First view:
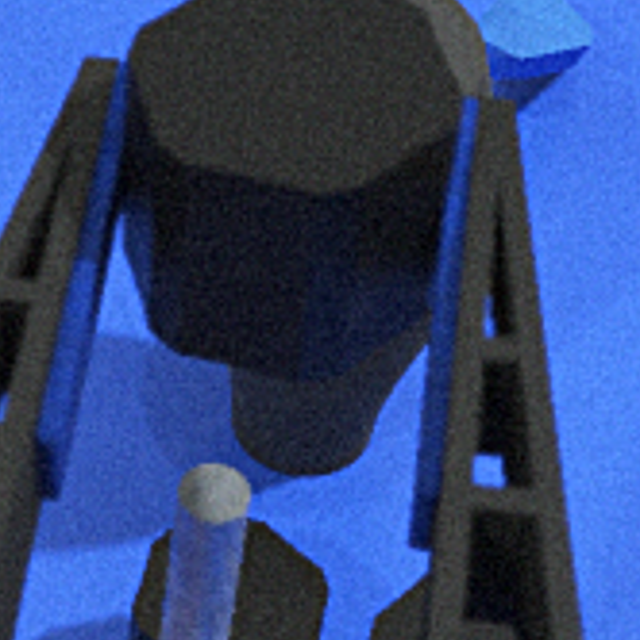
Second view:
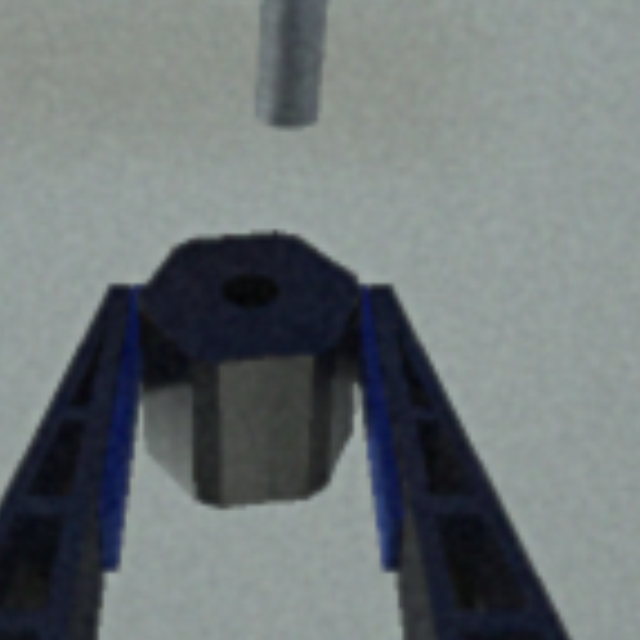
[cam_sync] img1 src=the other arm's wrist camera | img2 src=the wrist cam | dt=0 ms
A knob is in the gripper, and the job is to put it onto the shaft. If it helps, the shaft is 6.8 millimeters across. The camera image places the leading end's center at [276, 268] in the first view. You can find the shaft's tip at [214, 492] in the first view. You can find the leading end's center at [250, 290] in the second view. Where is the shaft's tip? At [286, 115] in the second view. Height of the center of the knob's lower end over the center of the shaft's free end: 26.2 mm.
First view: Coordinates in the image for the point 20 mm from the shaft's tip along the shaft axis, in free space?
[232, 363]
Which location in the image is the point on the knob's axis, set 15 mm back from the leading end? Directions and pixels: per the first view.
[287, 144]
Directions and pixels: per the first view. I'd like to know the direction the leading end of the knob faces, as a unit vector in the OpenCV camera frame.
[0.04, 0.69, 0.73]
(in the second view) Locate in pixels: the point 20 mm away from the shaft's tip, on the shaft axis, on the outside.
[275, 276]
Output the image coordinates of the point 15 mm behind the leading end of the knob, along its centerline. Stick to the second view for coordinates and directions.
[249, 386]
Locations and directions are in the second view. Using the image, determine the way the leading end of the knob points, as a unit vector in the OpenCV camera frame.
[0.01, -0.85, -0.53]
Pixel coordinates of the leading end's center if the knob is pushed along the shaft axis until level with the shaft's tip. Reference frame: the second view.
[262, 89]
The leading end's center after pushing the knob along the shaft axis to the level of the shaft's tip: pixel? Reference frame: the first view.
[249, 443]
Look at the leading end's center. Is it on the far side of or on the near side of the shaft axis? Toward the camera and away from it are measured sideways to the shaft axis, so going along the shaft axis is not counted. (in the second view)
Far side
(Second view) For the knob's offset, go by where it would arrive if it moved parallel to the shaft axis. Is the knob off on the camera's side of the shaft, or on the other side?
the other side
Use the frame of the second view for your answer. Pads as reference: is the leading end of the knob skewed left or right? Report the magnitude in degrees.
0.5° right
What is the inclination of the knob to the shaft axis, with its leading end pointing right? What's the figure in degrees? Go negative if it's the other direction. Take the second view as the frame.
-2.2
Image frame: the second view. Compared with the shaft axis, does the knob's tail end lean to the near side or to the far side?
Far side
